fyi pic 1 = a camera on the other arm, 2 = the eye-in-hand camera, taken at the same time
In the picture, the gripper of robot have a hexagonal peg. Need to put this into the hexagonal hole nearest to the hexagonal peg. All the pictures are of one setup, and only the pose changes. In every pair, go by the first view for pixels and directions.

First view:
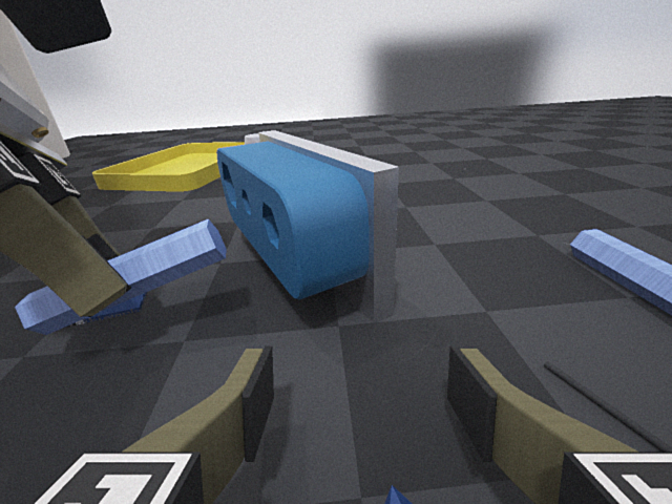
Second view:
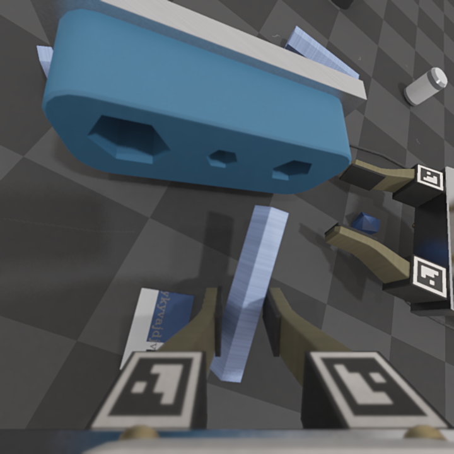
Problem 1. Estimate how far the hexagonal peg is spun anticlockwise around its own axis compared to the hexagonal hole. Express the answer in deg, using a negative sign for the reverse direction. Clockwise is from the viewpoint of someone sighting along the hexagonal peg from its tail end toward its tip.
3

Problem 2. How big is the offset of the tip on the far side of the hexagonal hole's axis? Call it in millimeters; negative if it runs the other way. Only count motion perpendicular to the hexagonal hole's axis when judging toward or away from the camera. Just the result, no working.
9.6

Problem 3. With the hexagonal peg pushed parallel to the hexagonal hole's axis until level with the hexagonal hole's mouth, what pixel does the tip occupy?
[264, 226]

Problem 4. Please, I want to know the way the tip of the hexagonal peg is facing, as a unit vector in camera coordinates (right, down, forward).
[0.91, -0.40, 0.07]

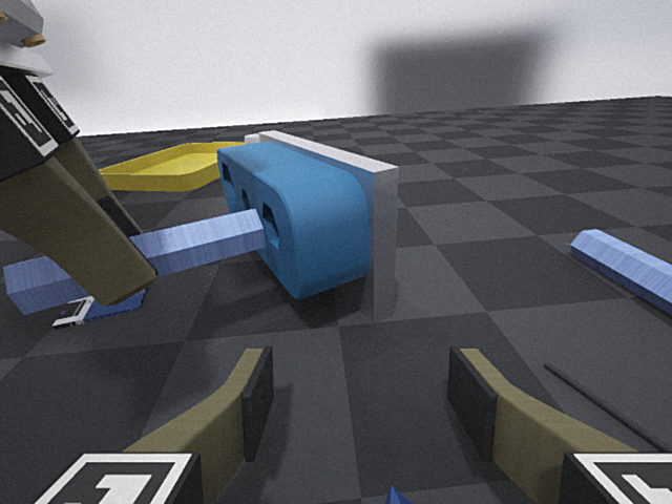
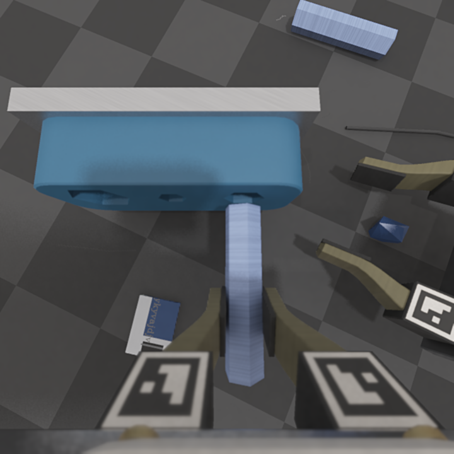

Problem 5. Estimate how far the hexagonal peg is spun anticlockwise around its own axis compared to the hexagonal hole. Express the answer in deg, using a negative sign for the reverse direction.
19

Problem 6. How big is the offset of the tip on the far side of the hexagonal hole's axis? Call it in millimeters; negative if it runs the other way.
0.7

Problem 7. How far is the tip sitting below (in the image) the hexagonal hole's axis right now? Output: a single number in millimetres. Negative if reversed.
-0.3

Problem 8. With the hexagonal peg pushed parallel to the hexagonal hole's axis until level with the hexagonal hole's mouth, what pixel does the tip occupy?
[269, 224]

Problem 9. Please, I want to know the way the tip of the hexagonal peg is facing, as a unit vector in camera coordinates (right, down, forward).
[0.87, -0.28, 0.41]
